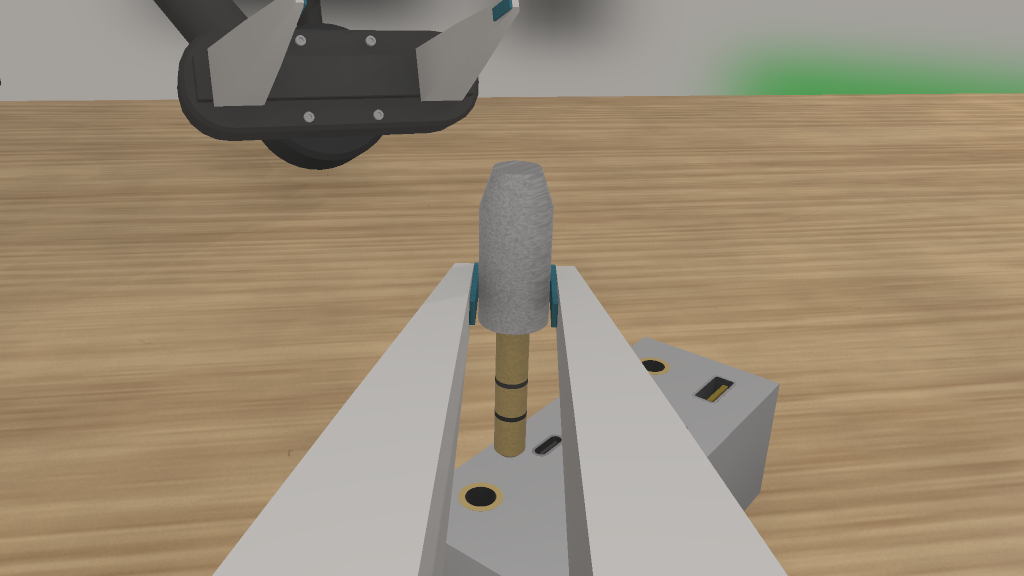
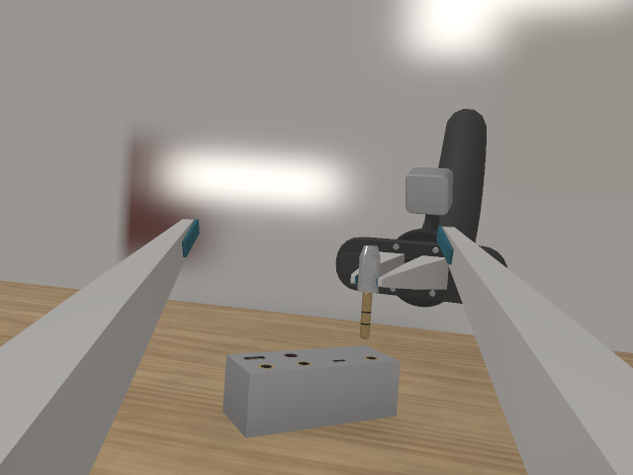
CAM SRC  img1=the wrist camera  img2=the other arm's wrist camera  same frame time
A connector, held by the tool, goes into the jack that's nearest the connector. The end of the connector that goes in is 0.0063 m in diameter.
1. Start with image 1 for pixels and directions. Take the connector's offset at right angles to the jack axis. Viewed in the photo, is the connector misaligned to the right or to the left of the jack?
Right
